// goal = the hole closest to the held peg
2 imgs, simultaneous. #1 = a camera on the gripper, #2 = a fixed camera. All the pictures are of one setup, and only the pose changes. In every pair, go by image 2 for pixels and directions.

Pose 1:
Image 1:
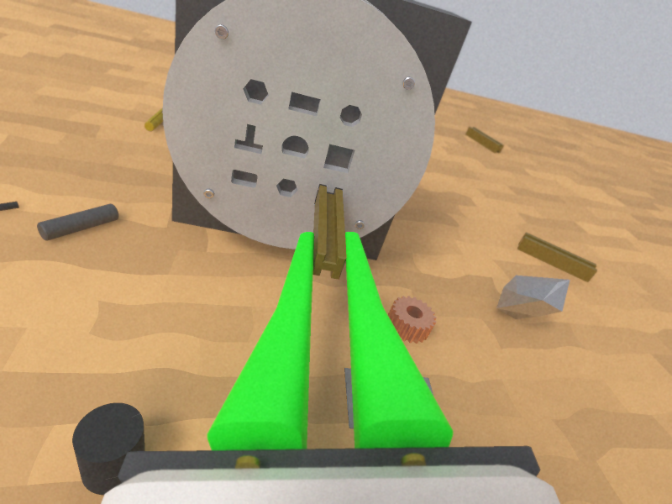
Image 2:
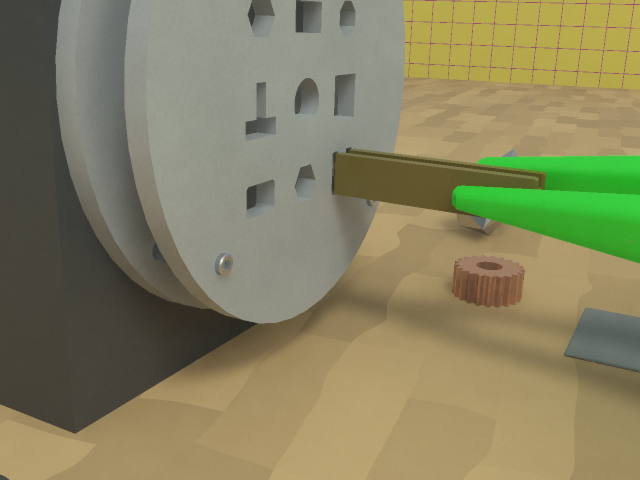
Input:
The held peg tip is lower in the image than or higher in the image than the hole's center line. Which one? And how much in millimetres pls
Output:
0.0 mm

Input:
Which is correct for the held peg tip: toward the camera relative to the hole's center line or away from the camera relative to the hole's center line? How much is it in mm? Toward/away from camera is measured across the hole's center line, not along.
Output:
0.0 mm

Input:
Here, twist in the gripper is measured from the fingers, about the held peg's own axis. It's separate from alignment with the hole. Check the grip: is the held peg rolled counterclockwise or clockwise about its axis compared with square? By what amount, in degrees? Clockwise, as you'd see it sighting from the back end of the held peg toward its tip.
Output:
14 degrees clockwise

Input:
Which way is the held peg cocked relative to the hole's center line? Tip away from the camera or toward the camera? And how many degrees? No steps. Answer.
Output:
0 degrees

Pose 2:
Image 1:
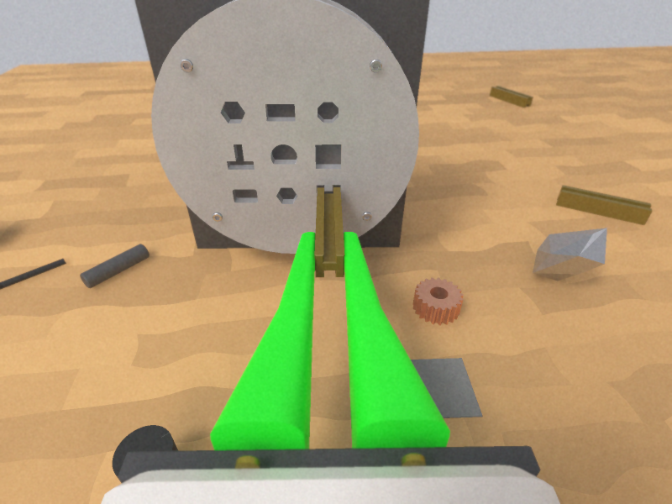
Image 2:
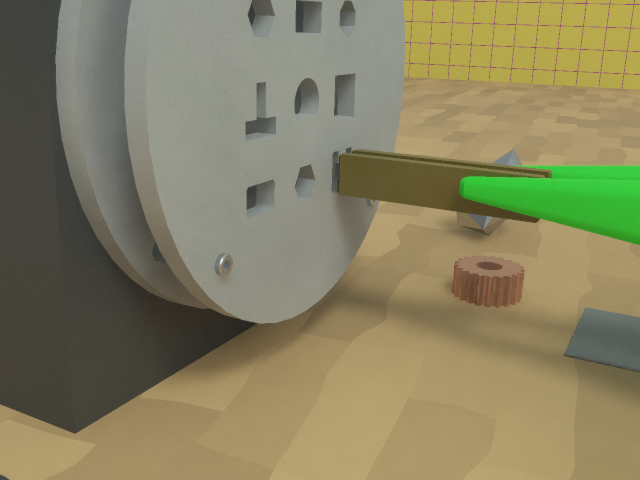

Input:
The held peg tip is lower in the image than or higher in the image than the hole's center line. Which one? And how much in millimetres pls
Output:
0.1 mm higher

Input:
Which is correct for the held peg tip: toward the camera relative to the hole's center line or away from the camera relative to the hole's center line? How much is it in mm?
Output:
0.1 mm away

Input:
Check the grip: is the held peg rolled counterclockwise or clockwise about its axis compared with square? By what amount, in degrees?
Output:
0 degrees

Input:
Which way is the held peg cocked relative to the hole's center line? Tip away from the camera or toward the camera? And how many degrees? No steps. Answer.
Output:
0 degrees
